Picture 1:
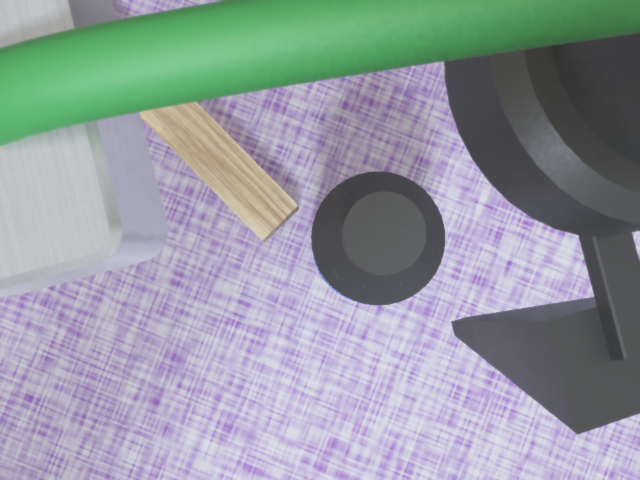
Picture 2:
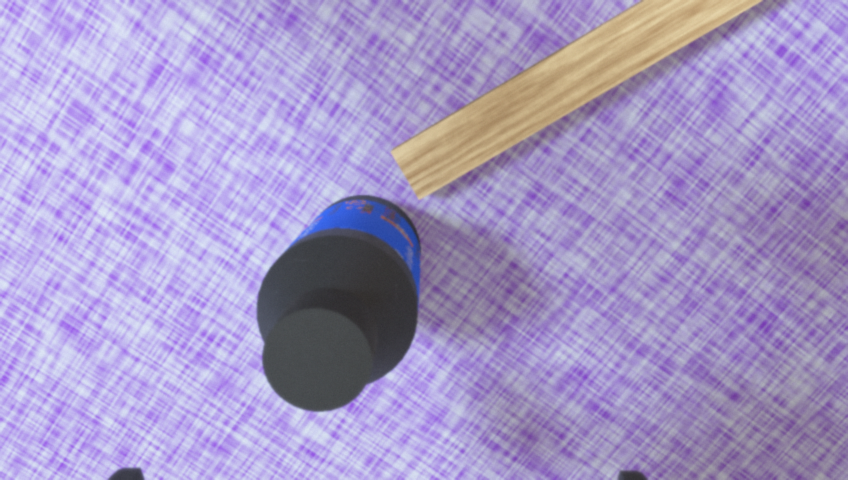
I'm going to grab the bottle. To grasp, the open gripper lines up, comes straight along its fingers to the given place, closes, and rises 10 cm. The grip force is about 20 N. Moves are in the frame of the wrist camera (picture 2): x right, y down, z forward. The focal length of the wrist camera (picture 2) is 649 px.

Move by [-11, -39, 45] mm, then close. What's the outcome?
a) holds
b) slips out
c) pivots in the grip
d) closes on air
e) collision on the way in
a

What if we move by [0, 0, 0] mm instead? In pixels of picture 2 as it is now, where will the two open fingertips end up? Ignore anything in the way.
[143, 475] and [617, 478]

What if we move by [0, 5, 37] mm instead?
[202, 443] and [576, 445]
